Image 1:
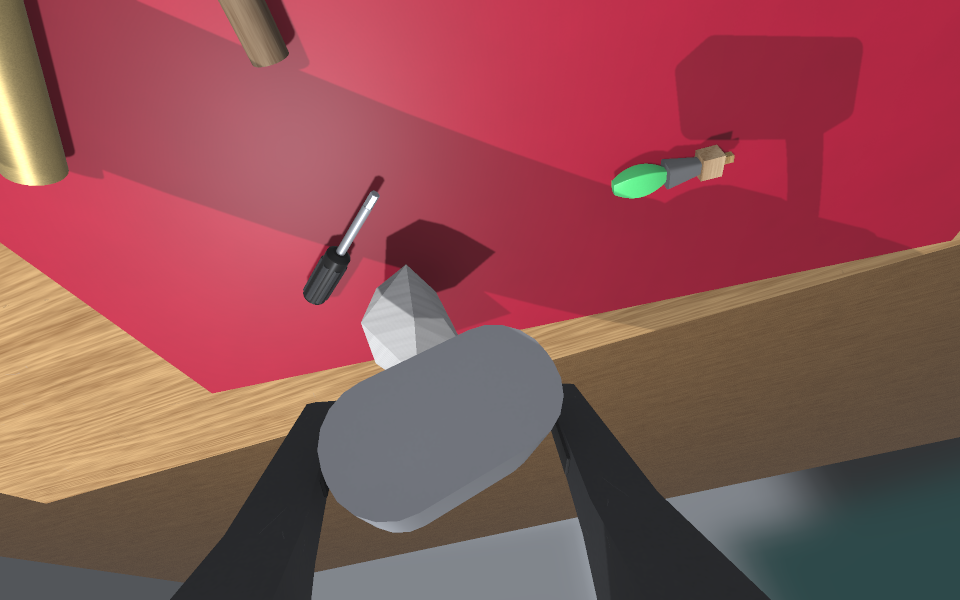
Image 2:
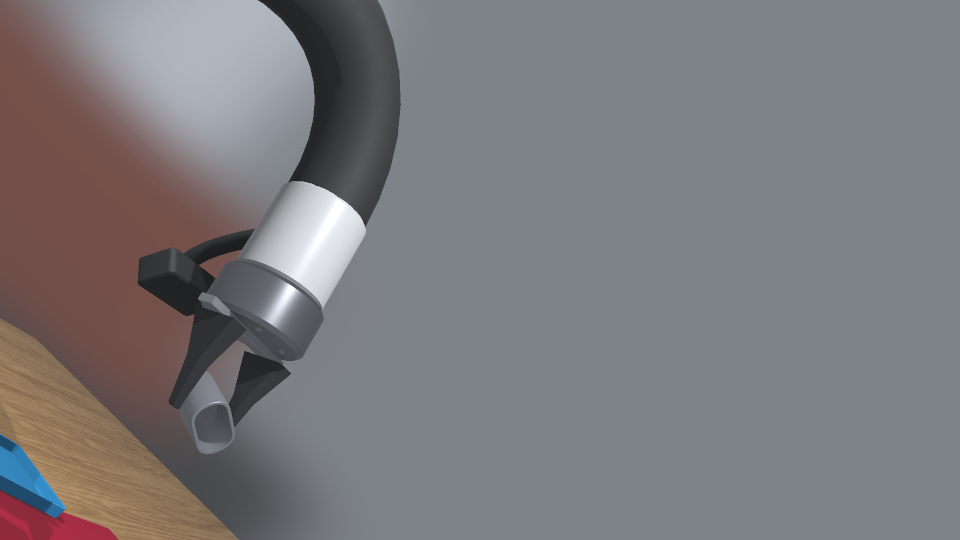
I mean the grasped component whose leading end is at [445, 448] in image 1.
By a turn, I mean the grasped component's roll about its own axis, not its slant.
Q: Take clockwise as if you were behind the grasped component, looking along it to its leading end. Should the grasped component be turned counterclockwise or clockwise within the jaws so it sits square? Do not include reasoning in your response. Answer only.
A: clockwise

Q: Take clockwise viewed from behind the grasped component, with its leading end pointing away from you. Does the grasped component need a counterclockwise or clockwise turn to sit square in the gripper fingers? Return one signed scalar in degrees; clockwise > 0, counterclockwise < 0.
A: 24
